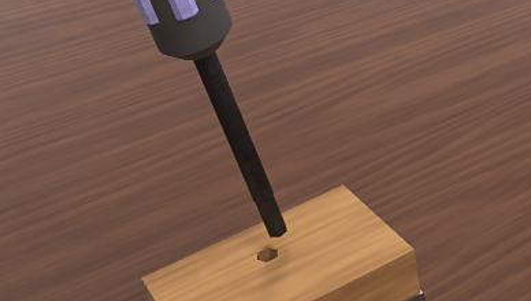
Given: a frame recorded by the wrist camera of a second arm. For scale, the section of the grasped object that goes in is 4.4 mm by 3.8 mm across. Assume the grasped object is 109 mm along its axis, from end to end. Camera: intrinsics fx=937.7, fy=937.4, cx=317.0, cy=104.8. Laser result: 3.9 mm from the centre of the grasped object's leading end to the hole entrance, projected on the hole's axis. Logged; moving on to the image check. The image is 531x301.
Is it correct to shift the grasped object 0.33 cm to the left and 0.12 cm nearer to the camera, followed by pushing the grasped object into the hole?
No. Swing the grasped object's back end 8° to the right, pivoting on its tip. Twist it 11° clockwise, as seen from its back end. Then make that move, and slide it straight in.
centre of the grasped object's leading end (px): [278, 231]
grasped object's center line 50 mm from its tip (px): [193, 29]
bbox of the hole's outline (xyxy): [256, 246, 277, 260]
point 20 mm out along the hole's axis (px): [247, 175]
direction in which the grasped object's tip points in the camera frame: [0.28, 0.79, 0.54]
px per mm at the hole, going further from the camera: 3.0
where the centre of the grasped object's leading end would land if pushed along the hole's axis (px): [281, 246]
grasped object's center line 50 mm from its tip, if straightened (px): [227, 15]
